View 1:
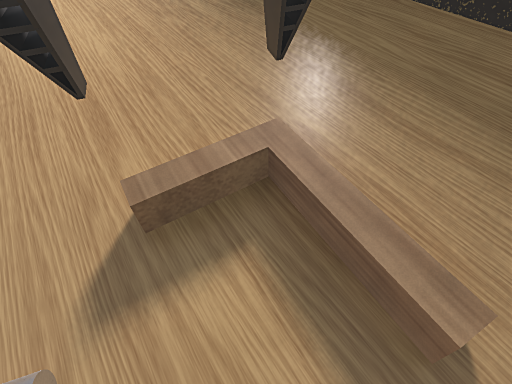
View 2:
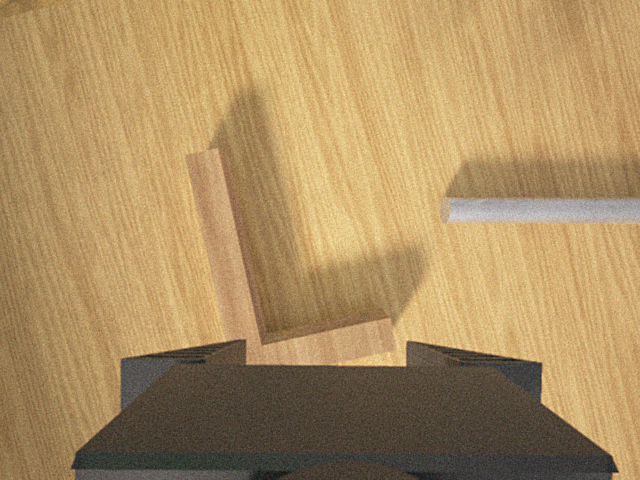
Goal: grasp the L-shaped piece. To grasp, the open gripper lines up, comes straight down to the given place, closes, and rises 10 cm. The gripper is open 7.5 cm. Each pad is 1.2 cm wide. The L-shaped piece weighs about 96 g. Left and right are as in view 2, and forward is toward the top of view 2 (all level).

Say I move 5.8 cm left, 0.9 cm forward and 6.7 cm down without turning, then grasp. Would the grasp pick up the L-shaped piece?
No.

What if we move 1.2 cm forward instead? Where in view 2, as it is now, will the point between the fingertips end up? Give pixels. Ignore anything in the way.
(326, 325)

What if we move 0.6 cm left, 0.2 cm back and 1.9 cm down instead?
(313, 342)
